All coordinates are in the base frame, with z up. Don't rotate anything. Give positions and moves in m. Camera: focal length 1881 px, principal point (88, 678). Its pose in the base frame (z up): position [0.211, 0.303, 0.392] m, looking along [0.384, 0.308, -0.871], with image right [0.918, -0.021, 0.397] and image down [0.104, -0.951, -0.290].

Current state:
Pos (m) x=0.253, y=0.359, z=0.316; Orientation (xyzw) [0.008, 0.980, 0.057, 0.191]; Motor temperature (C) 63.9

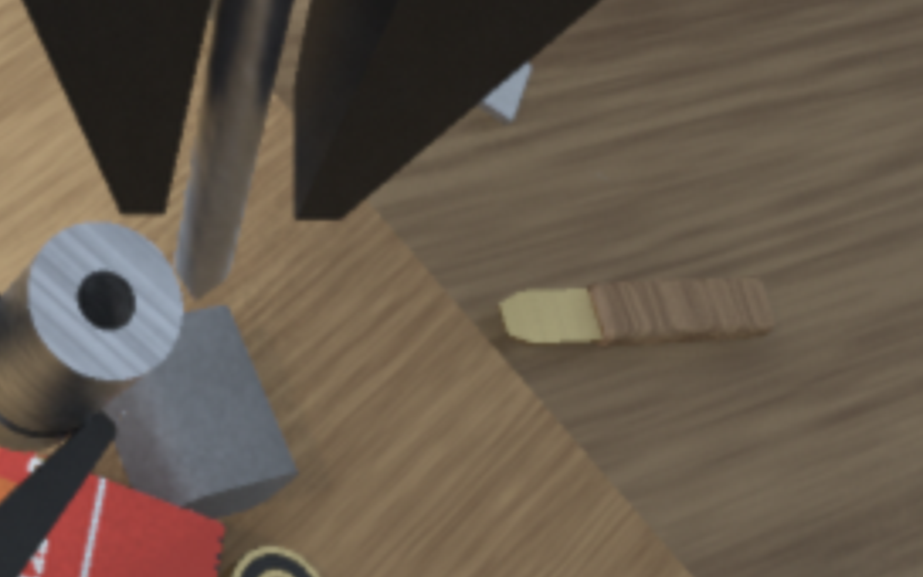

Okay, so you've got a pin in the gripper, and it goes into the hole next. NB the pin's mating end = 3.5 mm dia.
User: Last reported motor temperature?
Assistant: 63.9 C

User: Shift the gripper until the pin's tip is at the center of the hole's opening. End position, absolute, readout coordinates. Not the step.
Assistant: x=0.255, y=0.368, z=0.298
